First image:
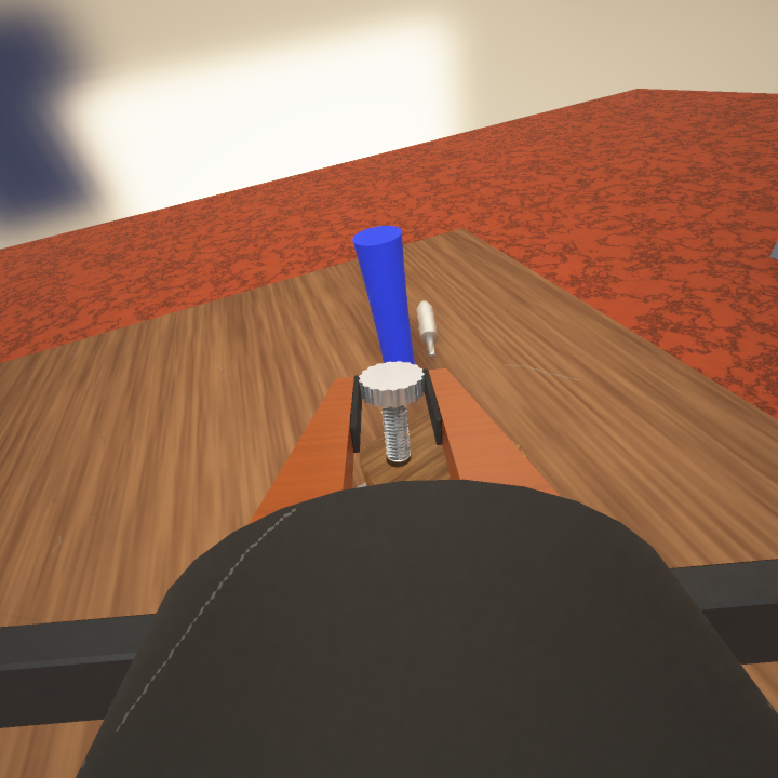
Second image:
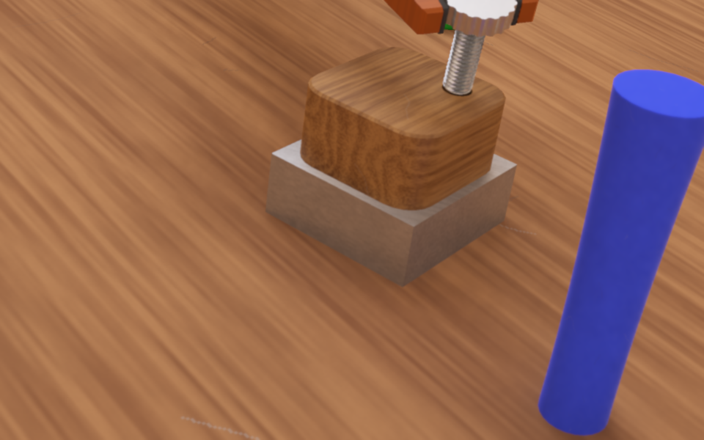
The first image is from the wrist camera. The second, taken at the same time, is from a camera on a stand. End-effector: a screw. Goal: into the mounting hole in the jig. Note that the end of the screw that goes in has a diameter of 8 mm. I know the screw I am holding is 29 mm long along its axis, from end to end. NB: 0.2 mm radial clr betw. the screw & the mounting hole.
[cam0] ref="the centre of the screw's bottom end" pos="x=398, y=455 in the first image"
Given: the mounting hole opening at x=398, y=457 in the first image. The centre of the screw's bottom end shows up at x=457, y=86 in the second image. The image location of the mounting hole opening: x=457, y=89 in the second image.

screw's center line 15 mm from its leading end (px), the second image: x=468, y=41
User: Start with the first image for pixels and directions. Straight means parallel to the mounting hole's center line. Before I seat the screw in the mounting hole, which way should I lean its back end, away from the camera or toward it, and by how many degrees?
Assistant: Toward the camera, by 12 degrees.
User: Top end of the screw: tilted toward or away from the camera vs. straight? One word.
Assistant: away
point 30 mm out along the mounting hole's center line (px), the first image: x=383, y=387
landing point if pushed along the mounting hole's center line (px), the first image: x=399, y=456
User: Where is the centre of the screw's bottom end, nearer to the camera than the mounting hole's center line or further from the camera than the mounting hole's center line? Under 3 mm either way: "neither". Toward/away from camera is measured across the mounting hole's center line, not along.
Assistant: neither
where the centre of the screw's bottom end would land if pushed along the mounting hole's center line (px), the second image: x=456, y=89
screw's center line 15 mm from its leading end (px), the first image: x=395, y=415
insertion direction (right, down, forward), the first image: [0.15, 0.75, 0.64]
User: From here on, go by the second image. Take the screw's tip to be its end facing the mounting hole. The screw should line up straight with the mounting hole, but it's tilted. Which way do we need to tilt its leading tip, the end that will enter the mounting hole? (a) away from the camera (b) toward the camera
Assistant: b
